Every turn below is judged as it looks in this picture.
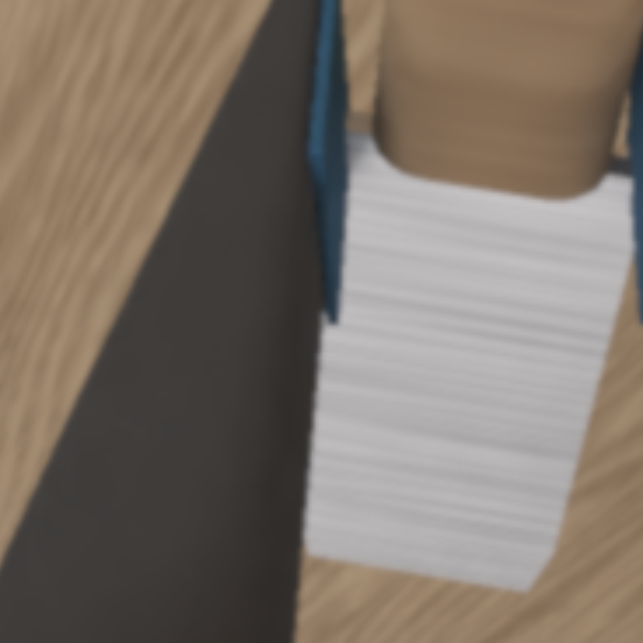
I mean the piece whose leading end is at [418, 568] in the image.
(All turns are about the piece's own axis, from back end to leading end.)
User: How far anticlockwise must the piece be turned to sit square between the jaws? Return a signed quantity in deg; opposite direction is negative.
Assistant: 7
